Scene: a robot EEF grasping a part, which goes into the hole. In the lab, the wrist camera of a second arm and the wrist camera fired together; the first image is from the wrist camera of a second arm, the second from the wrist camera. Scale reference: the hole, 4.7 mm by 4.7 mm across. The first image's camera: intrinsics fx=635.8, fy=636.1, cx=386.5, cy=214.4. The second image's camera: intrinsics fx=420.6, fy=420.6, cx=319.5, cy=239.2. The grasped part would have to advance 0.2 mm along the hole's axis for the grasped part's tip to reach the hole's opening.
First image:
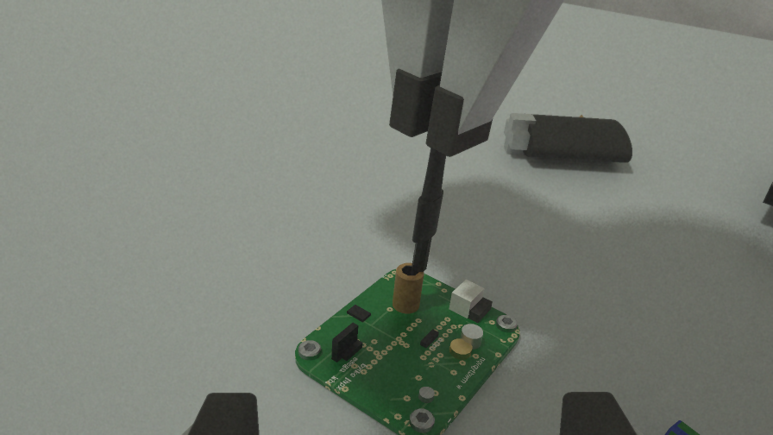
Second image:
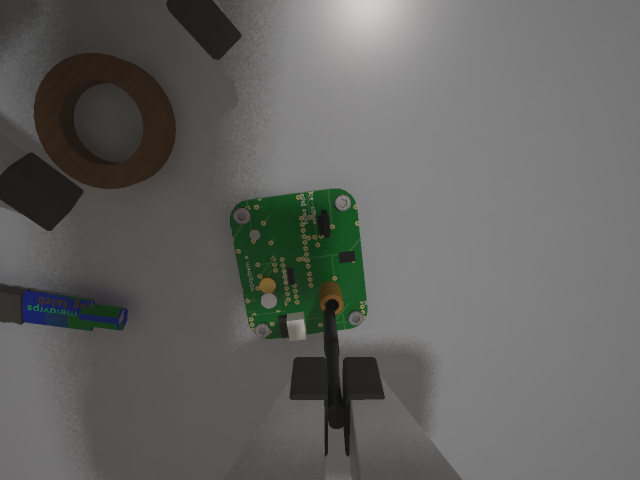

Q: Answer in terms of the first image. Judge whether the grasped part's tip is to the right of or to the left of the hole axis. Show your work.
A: Leading end at x=419, y=267, hole at x=410, y=270
Gap along the axis ≈ 0.2 mm
Pushed straight in, it lands at x=418, y=268
Its miss has a component of 8.3 px to the right
Scale that way ≈ 3.2 px/mm
Offset = 8.3 / 3.2 = 2.6 mm
=> right

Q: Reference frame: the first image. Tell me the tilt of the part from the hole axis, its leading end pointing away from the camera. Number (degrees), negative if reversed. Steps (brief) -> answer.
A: If it were straight, the part would be seen about 53° from end-on
It's seen about 52° from end-on
Its rear end leans 53 - 52 = 1° nearer to the camera, so its leading end points further from the camera
=> +1

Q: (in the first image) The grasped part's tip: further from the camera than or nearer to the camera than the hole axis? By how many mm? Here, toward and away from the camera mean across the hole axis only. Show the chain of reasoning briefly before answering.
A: The first image: leading end at x=419, y=267, hole at x=410, y=270
The second image: leading end at x=329, y=312, hole at x=332, y=305
Let g be the gap along the axis, d the offset away from the first image's camera, and s the offset to the right in the first image
s ≈ 2.6 mm
In the first image it looks 1.2 mm out along the axis: 0.8 g + 0.6 d = 1.2
In the second image it looks 2.6 mm out along the axis: 0.42 g + 0.8 d + 0.43 s = 2.6
Solving: g = 0.2 mm, d = 1.8 mm
=> further, 1.8 mm
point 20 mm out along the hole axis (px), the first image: x=417, y=216
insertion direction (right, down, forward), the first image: [-0.08, 0.84, 0.54]
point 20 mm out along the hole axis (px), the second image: x=335, y=330
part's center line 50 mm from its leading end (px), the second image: x=334, y=395
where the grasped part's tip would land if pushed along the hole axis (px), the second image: x=329, y=312
